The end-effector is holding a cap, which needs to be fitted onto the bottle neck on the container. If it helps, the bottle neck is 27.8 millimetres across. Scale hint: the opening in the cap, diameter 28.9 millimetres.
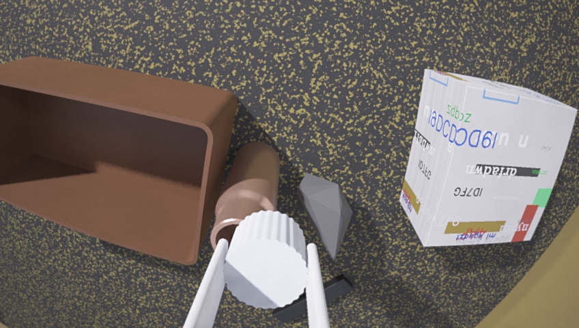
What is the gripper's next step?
Swing the cap's back end 11° farther from the camera, pivoting on its leading end. Shift the cap 14 mm left and 6 mm farther from the camera. Then slide it straight on.

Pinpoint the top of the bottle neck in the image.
(238, 243)

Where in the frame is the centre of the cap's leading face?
(269, 243)

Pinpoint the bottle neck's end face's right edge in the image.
(266, 248)

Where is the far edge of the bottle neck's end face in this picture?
(236, 263)

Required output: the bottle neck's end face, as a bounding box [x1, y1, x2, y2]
[211, 220, 266, 264]

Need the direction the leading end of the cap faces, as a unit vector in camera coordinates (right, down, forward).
[-0.01, -0.24, 0.97]

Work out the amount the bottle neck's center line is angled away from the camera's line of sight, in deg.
40°

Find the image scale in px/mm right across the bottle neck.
2.1

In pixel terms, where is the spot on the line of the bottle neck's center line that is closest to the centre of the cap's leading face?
(237, 247)

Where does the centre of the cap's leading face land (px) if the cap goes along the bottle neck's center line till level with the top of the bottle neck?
(269, 238)
